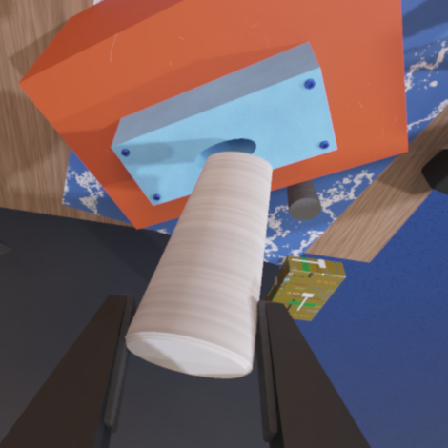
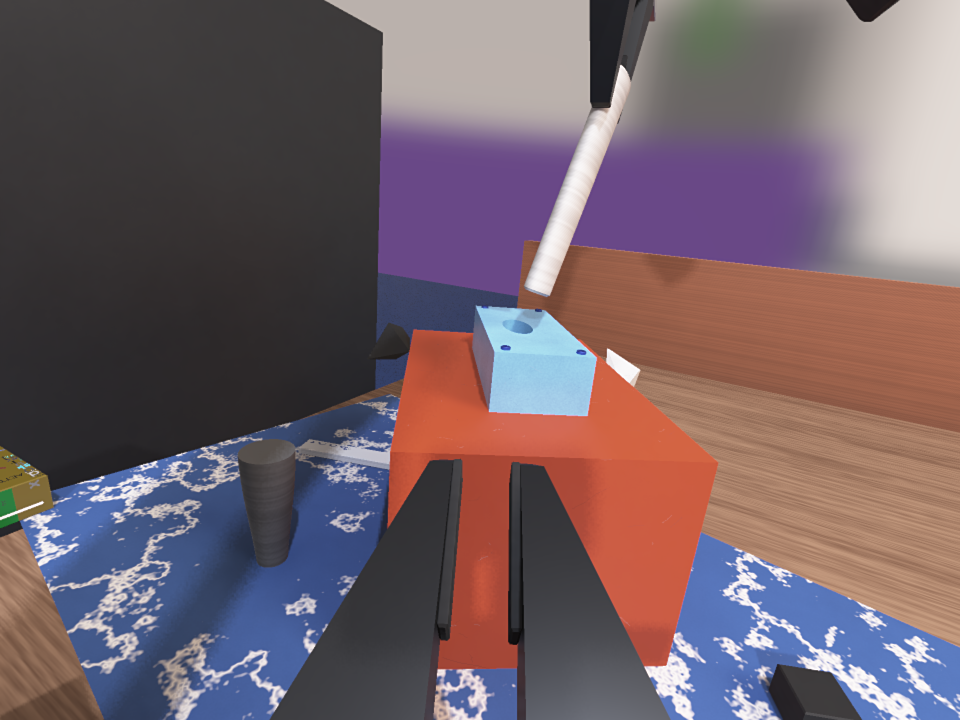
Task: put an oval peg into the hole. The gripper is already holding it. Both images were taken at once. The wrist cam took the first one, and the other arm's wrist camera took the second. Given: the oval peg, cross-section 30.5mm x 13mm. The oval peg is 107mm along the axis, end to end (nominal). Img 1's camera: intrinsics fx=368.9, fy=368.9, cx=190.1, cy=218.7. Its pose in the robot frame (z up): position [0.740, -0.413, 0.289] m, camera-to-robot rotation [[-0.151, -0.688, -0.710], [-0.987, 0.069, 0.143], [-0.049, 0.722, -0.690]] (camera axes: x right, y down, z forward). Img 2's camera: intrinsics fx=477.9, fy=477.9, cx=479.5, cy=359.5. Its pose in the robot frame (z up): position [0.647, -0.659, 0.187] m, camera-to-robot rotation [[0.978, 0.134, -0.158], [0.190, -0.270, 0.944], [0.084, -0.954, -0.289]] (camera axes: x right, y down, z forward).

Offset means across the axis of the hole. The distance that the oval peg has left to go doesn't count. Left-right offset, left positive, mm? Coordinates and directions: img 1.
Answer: -6.6 mm
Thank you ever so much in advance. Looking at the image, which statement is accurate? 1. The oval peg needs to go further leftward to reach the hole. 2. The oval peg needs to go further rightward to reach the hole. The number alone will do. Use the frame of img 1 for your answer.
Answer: 1
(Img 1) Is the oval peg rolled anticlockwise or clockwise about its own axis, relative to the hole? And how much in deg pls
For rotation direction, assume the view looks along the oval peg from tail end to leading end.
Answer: clockwise, 25°
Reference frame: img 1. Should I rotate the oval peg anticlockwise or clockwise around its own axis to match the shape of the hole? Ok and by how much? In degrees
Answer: anticlockwise, 25°
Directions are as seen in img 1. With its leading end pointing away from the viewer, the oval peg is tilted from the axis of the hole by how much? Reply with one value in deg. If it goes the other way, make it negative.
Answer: 14
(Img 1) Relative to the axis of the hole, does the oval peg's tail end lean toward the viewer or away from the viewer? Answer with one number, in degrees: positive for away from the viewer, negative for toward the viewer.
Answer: -14
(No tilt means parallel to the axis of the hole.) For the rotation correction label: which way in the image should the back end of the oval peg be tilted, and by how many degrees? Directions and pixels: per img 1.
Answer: Right, 9°
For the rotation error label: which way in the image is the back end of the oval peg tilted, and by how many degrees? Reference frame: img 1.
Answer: Left, 9°
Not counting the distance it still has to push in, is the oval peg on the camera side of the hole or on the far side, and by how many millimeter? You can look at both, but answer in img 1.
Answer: On the camera side, 8.7 mm.
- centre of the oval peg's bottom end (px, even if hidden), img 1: (239, 164)
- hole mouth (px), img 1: (225, 154)
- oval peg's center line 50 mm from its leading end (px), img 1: (222, 222)
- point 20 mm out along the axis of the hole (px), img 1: (225, 179)
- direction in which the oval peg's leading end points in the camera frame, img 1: [0.22, -0.54, 0.81]
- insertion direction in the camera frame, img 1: [0.05, -0.72, 0.69]
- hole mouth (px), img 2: (517, 326)
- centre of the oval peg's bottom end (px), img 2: (536, 293)
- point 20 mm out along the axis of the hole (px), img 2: (521, 289)
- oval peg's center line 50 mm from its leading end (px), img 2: (573, 197)
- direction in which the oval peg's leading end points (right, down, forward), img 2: [-0.34, 0.92, 0.18]
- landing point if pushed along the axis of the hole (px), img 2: (531, 330)
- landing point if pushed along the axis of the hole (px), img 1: (237, 139)
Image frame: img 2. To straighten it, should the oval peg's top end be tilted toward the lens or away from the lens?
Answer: Toward the lens, 7 degrees.
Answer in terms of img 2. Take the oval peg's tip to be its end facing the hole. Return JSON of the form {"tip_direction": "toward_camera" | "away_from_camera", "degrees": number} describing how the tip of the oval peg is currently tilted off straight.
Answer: {"tip_direction": "toward_camera", "degrees": 7}
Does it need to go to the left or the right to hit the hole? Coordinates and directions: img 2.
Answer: left
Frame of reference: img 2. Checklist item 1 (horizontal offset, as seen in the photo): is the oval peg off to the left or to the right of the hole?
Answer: Right
